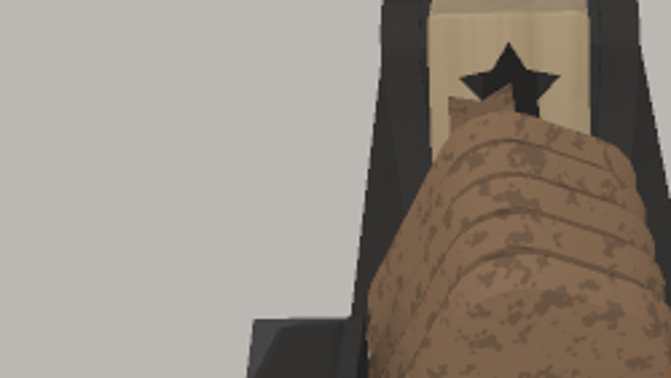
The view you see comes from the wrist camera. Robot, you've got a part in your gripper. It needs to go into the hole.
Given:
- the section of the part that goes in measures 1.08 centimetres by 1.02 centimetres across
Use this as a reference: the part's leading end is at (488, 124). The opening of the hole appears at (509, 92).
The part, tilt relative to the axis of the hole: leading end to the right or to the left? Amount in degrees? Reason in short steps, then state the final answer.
Leading end at (488, 124)
30 mm back along its center line: (510, 337)
If it were straight, that would be at (478, 284)
The difference has a component of 33.9 px to the right
At about 12.17 px/mm, that's 33.9 / 12.17 = 2.8 mm
Its back end leans asin(2.8 / 30) = 5° that way, so its leading end points to the left
Answer: 5 deg left
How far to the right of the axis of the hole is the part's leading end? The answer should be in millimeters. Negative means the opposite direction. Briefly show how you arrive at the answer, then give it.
Leading end at (488, 124), hole at (509, 92)
Gap along the axis ≈ 6.2 mm
Pushed straight in, it lands at (489, 99)
Its miss has a component of 19.9 px to the left
Scale that way ≈ 9.13 px/mm
Offset = 19.9 / 9.13 = 2.2 mm
Answer: -2.2
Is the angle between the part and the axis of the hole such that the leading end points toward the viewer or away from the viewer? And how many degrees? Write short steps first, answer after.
Leading end at (488, 124)
30 mm back along its center line: (510, 337)
If it were straight, that would be at (478, 284)
The difference has a component of 55.9 px away from the viewer
At about 10.97 px/mm, that's 55.9 / 10.97 = 5.1 mm
Its back end leans asin(5.1 / 30) = 10° that way, so its leading end points toward the viewer
Answer: 10 deg toward
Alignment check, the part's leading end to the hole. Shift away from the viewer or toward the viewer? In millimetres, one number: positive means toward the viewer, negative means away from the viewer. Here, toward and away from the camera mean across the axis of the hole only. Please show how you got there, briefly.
Leading end at (488, 124), hole at (509, 92)
Gap along the axis ≈ 6.2 mm
Pushed straight in, it lands at (489, 99)
Its miss has a component of 8.0 px away from the viewer
Scale that way ≈ 8.54 px/mm
Offset = 8.0 / 8.54 = 0.9 mm
Answer: 0.9
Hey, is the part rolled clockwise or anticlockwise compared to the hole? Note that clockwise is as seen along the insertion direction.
clockwise
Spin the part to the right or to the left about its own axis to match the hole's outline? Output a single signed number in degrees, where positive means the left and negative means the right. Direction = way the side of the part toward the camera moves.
25
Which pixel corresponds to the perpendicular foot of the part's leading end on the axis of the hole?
(509, 116)
